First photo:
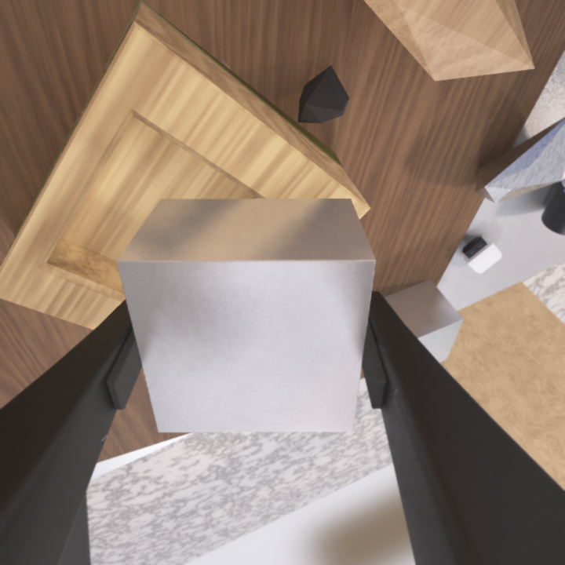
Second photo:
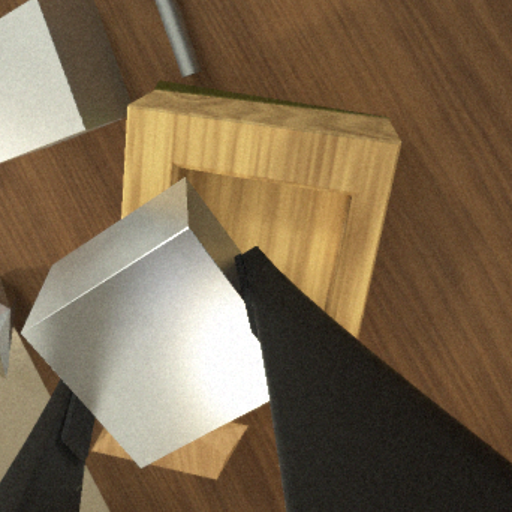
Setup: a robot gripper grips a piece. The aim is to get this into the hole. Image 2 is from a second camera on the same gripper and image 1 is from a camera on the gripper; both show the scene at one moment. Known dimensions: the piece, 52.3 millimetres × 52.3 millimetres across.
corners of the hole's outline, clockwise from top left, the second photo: x=177, y=169, x=352, y=198, x=322, y=350, x=165, y=311
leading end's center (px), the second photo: x=165, y=283
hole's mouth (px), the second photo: x=250, y=260
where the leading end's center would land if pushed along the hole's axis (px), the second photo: x=173, y=268
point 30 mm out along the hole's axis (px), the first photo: x=172, y=312
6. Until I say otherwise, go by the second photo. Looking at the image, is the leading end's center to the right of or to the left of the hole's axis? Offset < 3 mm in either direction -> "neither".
left
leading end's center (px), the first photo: x=259, y=279
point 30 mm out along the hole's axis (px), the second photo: x=236, y=311
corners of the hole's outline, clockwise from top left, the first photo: x=133, y=119, x=292, y=222, x=198, y=327, x=44, y=266
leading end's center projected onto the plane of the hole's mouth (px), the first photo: x=253, y=259
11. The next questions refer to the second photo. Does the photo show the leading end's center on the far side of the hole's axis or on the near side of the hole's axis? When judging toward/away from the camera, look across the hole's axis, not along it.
far side
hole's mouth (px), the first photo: x=172, y=244
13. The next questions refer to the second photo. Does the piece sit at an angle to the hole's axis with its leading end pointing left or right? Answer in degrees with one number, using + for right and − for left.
-14
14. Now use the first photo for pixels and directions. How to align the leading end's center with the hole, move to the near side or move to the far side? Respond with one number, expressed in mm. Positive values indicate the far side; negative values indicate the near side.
-10
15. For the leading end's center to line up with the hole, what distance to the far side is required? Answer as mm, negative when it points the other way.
-10
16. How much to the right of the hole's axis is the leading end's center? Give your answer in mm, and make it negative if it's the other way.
25
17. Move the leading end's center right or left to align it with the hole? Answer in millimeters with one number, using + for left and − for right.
25
